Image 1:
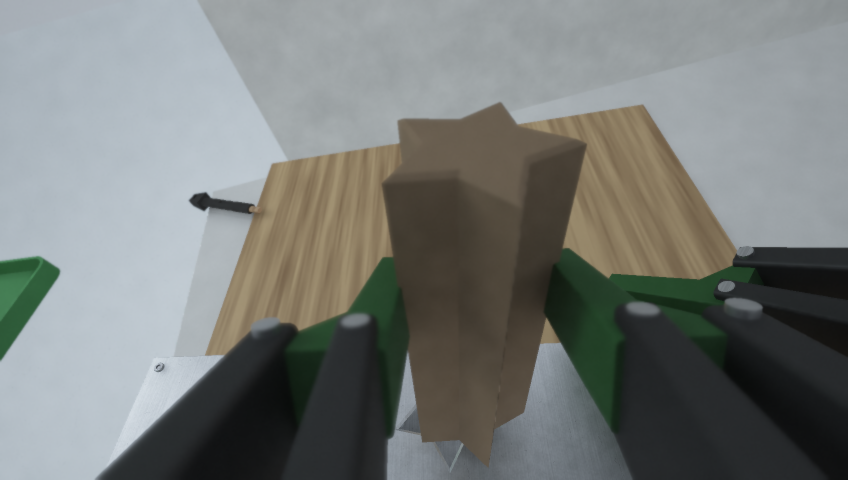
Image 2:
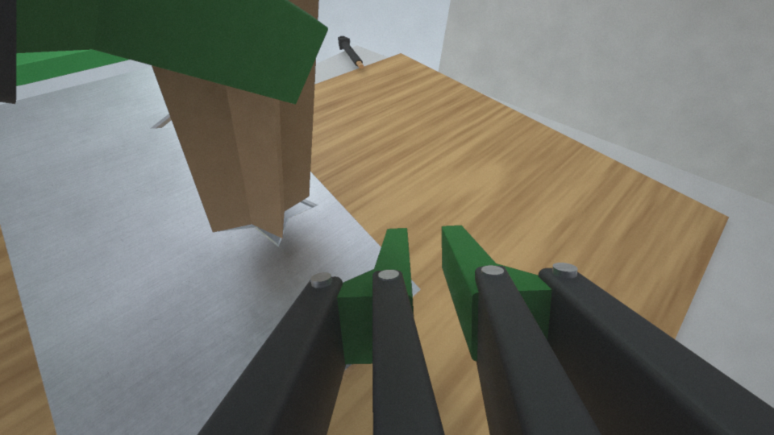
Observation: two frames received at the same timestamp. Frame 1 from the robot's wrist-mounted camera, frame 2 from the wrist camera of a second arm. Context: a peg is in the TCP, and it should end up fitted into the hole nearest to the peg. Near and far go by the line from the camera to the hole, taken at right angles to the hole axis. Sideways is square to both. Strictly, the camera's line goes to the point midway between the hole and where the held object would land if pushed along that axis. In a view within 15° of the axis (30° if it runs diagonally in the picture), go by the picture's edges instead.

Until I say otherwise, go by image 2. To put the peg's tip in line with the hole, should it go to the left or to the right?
Right
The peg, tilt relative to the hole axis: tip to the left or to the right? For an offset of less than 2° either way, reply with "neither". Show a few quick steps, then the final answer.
Tip at (258, 203)
30 mm back along its center line: (249, 145)
If it were straight, that would be at (235, 149)
The difference has a component of 15.0 px to the right
At about 3.25 px/mm, that's 15.0 / 3.25 = 4.6 mm
Its rear end leans asin(4.6 / 30) = 9° that way, so its tip points to the left
Final answer: Left
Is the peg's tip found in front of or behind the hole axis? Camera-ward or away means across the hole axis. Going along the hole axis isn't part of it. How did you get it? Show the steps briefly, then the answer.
Image 2: tip at (258, 203), hole at (267, 205)
Image 1: tip at (468, 411), hole at (447, 409)
Let g be the gap along the axis, d the offset away from image 2's camera, and s the offset to the right in image 2
s ≈ -3.2 mm
In image 2 it looks 1.8 mm out along the axis: 0.63 g + 0.78 d + 0.01 s = 1.8
In image 1 it looks 7.8 mm across the axis (right is positive): -0.96 d + 0.29 s = 7.8
Solving: g = 14.2 mm, d = -9.1 mm
Final answer: In front
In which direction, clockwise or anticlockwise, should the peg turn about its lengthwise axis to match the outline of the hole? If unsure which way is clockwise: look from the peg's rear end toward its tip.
Clockwise
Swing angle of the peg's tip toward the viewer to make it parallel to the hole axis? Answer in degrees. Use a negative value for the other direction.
-1
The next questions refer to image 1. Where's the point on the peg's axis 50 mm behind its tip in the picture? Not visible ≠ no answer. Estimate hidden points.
(470, 334)
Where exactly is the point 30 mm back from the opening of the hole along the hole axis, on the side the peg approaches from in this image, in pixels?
(444, 384)
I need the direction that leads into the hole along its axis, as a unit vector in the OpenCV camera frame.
[0.08, 0.63, 0.77]
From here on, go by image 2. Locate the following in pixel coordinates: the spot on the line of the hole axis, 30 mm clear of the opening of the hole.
(250, 159)
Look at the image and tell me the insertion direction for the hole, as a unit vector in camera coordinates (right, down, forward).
[-0.11, 0.56, 0.82]
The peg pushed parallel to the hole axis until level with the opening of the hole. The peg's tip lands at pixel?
(266, 222)
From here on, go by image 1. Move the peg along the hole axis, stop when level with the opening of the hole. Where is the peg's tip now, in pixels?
(468, 422)
